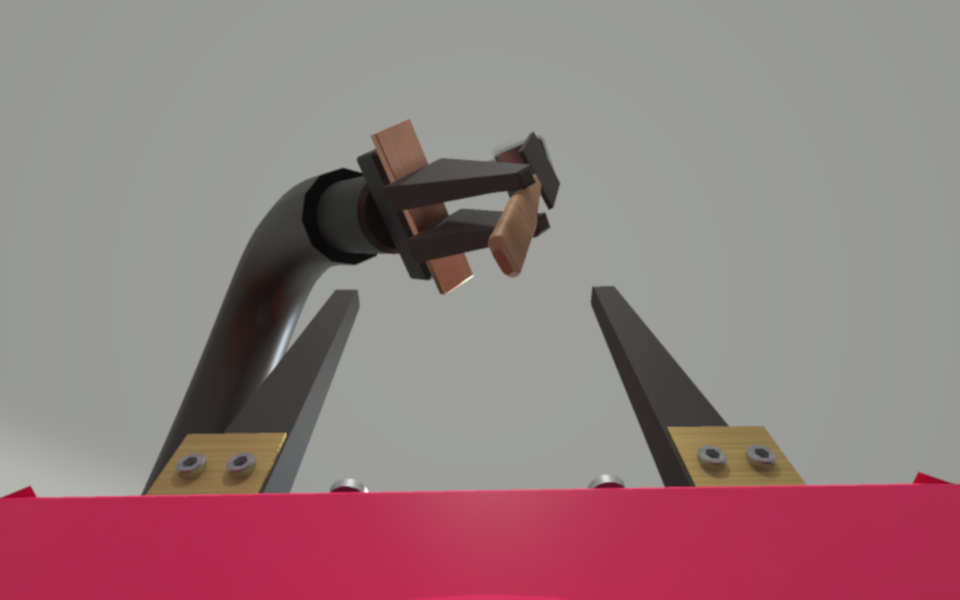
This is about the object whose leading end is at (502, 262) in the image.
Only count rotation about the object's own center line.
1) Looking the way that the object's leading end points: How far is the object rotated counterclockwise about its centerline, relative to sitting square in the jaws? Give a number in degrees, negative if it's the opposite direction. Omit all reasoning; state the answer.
-9

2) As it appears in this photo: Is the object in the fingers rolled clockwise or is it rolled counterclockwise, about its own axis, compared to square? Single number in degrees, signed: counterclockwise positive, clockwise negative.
+9

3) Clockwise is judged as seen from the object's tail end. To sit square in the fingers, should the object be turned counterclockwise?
yes
